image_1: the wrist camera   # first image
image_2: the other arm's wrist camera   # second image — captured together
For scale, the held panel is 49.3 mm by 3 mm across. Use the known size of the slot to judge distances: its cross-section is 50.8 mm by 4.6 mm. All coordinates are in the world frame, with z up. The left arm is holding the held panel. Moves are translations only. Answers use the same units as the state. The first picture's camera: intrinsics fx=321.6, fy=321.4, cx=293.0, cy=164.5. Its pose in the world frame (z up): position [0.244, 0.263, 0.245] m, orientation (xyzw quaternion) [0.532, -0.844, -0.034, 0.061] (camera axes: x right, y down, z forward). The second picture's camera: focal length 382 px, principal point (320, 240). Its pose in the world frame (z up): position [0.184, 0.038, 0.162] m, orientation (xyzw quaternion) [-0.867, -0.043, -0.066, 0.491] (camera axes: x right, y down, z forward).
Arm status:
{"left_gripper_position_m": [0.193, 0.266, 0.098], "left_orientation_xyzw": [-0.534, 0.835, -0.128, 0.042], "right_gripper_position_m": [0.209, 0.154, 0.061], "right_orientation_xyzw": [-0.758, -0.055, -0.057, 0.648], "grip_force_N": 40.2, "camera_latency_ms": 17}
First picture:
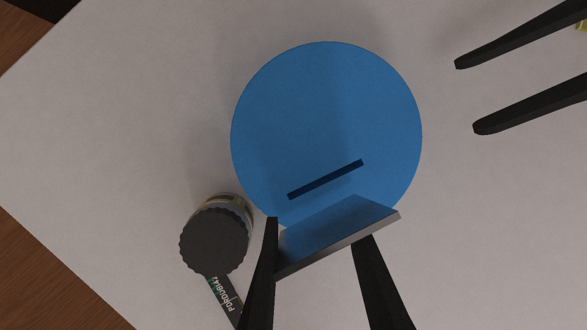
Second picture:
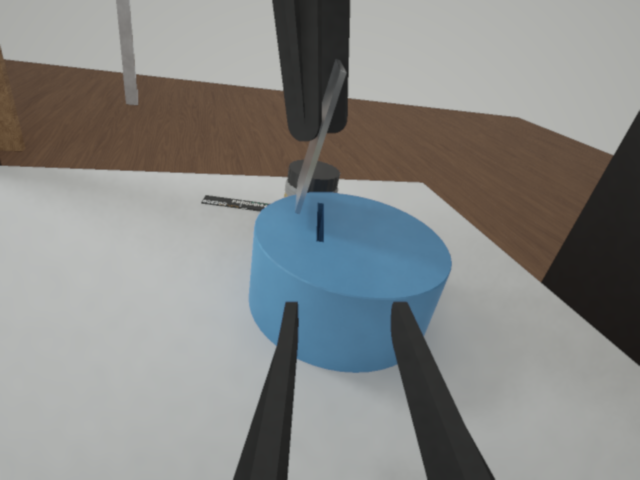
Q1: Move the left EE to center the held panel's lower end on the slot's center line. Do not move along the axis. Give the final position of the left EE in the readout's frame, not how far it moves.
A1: [0.209, 0.253, 0.098]

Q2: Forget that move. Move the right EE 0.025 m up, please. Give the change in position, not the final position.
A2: [0.000, 0.000, 0.025]
